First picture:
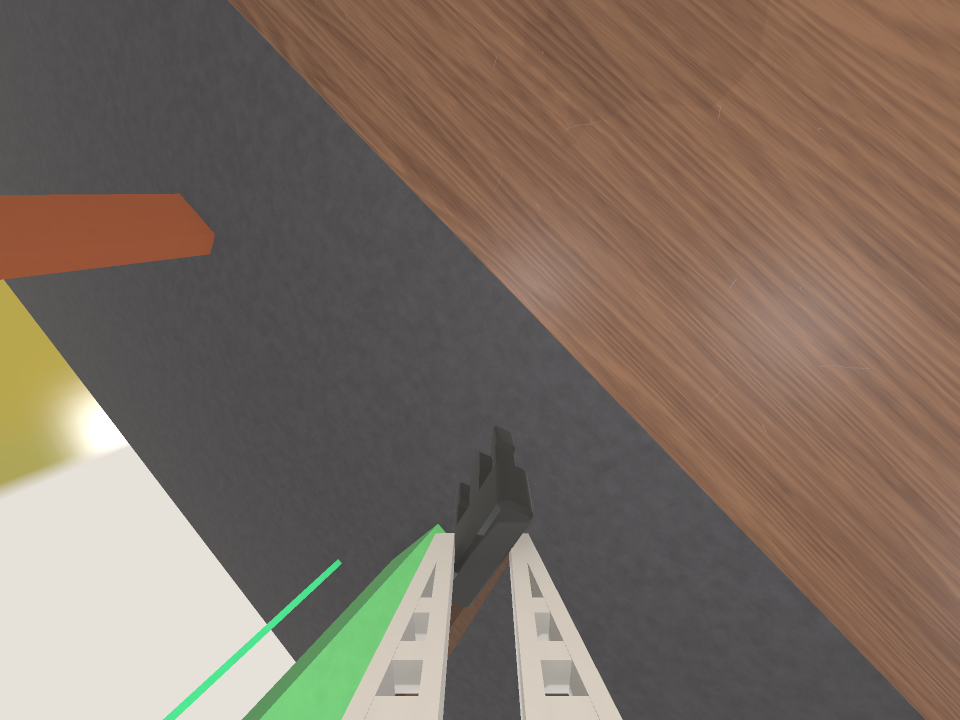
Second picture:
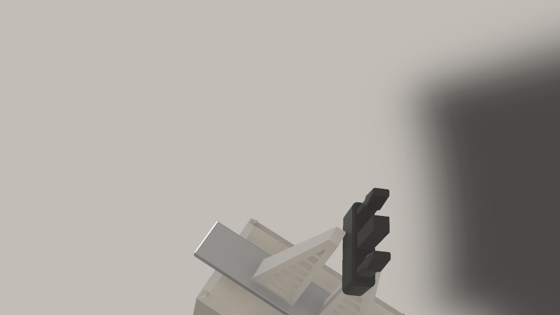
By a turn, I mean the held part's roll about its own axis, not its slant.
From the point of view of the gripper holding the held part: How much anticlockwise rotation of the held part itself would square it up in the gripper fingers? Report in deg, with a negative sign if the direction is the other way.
28

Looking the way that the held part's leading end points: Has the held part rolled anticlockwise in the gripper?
No

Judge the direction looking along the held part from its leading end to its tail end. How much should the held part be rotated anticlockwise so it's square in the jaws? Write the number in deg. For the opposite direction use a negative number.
-28

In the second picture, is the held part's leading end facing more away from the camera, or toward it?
Toward

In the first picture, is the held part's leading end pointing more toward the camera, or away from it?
Away

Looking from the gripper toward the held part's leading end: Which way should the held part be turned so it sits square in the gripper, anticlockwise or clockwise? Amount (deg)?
28° anticlockwise
